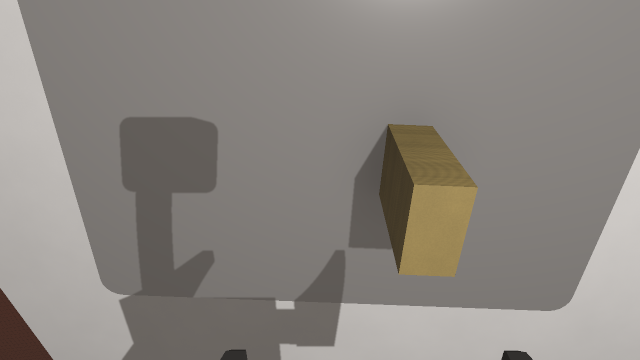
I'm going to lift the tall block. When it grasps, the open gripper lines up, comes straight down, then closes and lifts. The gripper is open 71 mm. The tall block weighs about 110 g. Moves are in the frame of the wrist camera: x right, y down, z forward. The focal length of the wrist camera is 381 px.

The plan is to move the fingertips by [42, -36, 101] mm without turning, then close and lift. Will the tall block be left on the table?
No

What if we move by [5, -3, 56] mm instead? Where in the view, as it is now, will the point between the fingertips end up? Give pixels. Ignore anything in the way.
[366, 289]

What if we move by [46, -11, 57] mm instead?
[463, 271]
